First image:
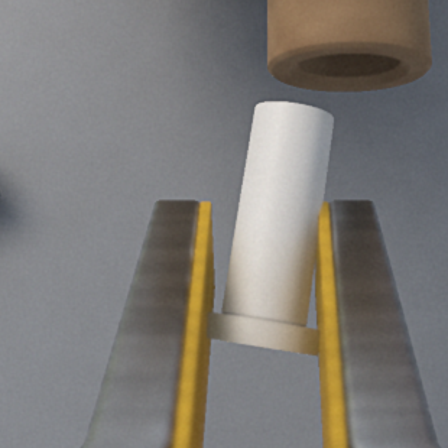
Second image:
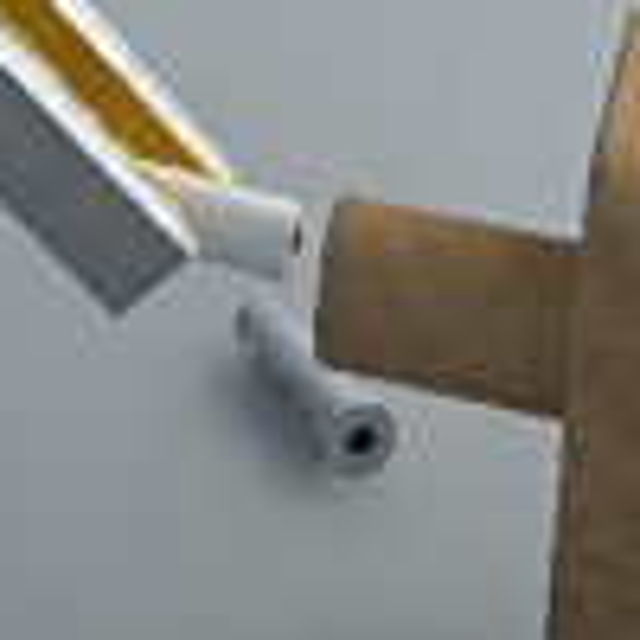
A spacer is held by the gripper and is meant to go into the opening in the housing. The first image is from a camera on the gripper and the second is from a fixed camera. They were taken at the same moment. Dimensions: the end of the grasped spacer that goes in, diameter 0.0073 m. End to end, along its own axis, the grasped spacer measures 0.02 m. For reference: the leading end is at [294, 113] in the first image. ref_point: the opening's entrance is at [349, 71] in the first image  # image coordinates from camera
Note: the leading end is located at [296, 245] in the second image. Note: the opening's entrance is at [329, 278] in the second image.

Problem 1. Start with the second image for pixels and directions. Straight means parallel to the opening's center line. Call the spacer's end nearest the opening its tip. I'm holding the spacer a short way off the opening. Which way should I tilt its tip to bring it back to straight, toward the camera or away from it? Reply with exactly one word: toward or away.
away
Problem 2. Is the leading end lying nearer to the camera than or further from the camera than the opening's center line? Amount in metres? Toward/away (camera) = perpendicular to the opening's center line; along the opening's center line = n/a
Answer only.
0.0046 m further
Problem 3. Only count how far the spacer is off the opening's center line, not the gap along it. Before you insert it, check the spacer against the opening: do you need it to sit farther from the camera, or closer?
Closer
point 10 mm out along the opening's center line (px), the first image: [352, 179]
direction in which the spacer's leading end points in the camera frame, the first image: [0.15, -0.93, 0.34]
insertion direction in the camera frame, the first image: [0.00, -0.94, 0.34]
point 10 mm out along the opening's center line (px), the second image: [218, 254]
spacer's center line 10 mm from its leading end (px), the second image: [192, 216]
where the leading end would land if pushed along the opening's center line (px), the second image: [339, 255]
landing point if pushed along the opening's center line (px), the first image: [294, 71]
